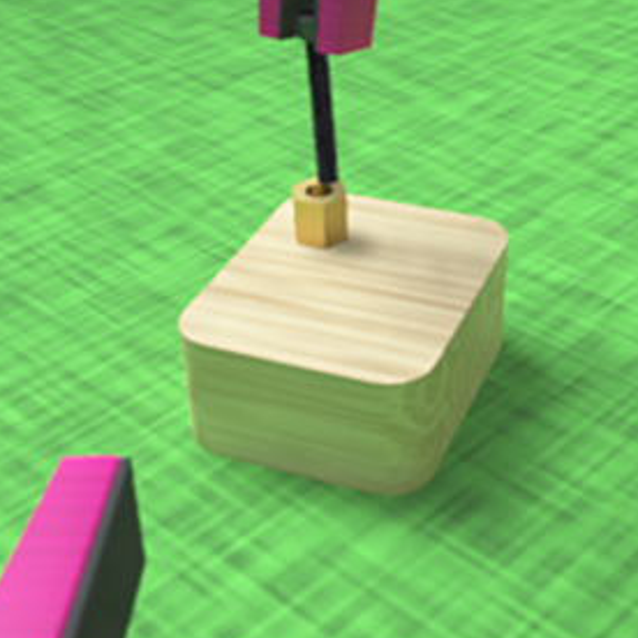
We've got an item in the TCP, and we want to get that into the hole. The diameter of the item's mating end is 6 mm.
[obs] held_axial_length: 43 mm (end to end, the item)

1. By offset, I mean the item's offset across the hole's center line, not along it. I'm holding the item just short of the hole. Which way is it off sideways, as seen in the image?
Right.

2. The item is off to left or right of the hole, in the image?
Right

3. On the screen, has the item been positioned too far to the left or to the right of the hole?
It has been positioned too far to the right.

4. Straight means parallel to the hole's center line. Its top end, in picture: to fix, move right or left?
right

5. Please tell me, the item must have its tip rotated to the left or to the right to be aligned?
To the left.

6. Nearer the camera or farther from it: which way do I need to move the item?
Nearer the camera.

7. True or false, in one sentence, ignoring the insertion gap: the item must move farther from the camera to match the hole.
False, it must not move farther from the camera.

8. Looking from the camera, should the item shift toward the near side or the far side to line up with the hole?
Near side
